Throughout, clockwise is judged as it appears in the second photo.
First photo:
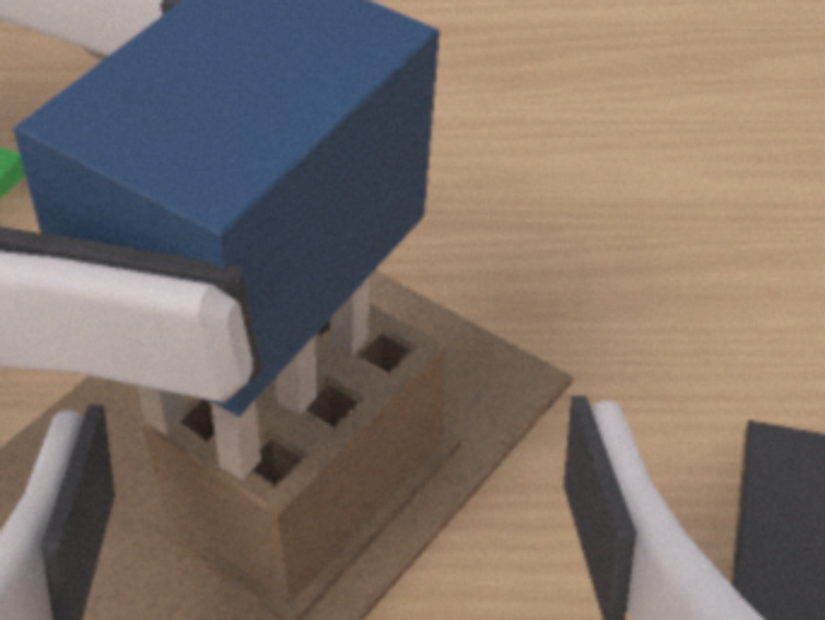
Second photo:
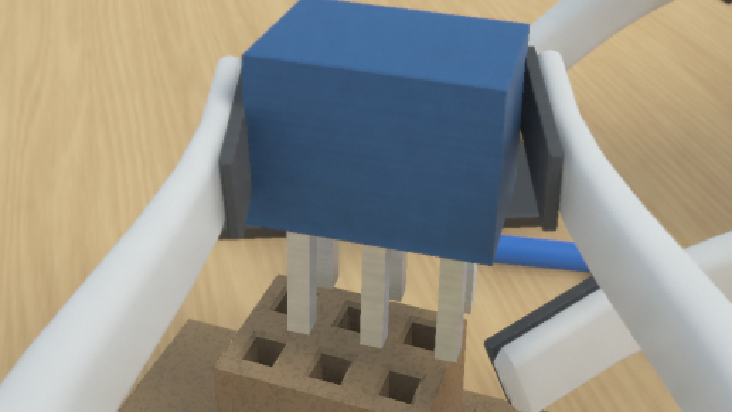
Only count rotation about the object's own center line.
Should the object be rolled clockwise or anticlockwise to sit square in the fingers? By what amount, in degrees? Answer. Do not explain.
15 deg anticlockwise

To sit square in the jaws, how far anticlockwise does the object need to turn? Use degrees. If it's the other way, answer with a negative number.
15
